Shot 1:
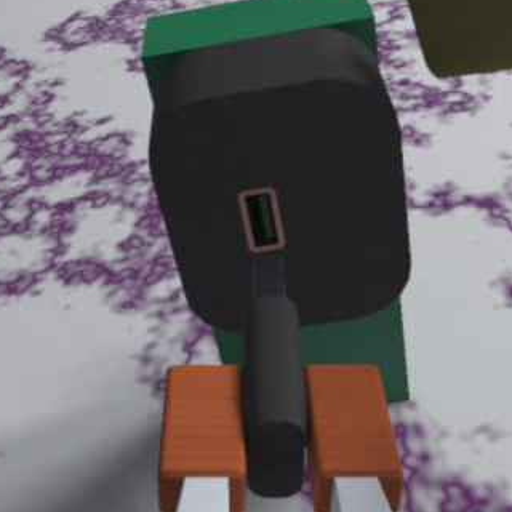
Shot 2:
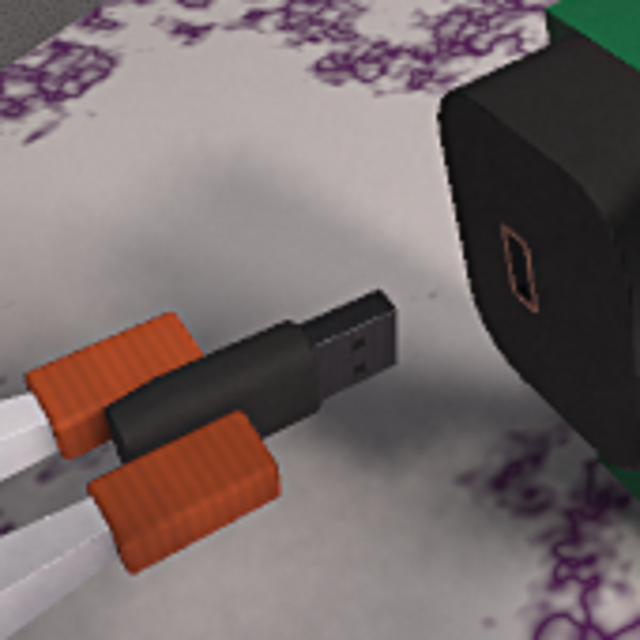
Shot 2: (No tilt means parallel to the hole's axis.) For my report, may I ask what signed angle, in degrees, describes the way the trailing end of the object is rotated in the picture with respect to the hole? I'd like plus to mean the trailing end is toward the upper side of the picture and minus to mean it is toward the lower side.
+4°
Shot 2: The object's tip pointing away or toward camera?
away
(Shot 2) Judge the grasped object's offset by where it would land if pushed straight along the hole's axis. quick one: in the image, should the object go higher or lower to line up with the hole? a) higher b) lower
b
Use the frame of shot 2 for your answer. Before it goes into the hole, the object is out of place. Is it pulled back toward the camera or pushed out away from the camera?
Pulled back
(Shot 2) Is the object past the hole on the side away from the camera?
No
